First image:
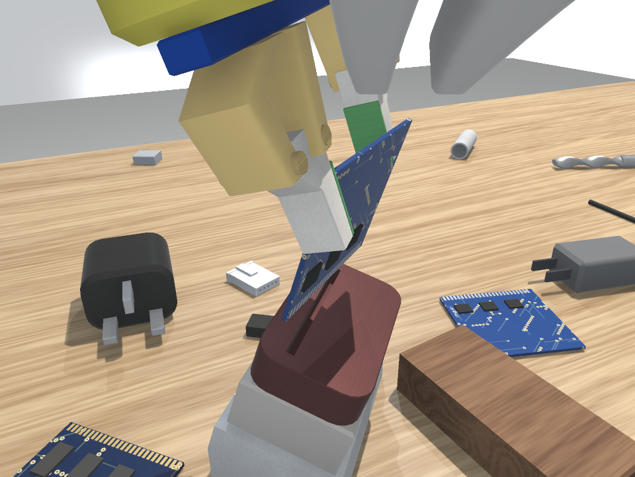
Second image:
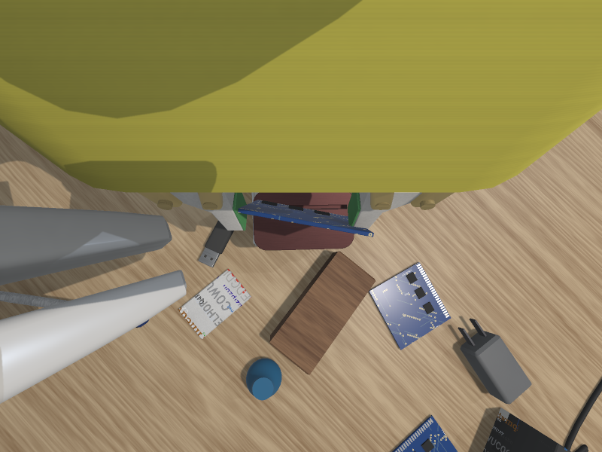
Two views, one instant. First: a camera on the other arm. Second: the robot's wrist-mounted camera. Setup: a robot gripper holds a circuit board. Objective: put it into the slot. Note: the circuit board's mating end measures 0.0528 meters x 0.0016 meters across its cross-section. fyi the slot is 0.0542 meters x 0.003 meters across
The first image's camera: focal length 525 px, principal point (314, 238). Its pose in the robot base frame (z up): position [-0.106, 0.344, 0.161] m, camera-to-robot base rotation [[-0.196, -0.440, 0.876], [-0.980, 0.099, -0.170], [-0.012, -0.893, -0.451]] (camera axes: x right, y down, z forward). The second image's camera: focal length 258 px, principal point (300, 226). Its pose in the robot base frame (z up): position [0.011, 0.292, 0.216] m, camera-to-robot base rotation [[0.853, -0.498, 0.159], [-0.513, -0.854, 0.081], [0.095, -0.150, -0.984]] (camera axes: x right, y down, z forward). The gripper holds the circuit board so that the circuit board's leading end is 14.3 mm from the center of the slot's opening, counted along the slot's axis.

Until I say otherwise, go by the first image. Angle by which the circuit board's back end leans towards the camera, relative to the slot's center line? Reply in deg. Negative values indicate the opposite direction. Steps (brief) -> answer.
Leading end at (325, 278)
50 mm back along its center line: (374, 147)
If it were straight, that would be at (378, 142)
The difference has a component of 4.9 px towards the camera
At about 1.21 px/mm, that's 4.9 / 1.21 = 4.0 mm
Its back end leans asin(4.0 / 50) = 5° that way, so its leading end points away from the camera
=> +5
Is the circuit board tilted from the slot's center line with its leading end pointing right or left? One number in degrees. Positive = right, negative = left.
0
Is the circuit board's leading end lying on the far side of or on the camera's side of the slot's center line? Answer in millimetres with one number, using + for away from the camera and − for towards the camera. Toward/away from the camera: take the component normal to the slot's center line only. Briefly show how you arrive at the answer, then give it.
Leading end at (325, 278), slot at (316, 306)
Gap along the axis ≈ 14.3 mm
Pushed straight in, it lands at (313, 310)
Its miss has a component of 5.3 px towards the camera
Scale that way ≈ 1.78 px/mm
Offset = 5.3 / 1.78 = 3.0 mm
=> -3.0
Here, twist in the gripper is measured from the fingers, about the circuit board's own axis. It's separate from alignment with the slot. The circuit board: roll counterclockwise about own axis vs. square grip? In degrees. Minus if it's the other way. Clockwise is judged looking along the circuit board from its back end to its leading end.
-11
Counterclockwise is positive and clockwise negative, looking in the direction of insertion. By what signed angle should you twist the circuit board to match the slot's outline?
+11°
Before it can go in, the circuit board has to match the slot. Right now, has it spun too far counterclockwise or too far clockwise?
clockwise
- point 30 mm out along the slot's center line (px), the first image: (343, 236)
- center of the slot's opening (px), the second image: (305, 207)
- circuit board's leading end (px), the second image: (303, 209)
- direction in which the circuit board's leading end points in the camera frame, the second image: [-0.02, -0.16, 0.99]
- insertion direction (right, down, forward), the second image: [-0.10, -0.16, 0.98]
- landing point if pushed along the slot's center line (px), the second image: (300, 207)
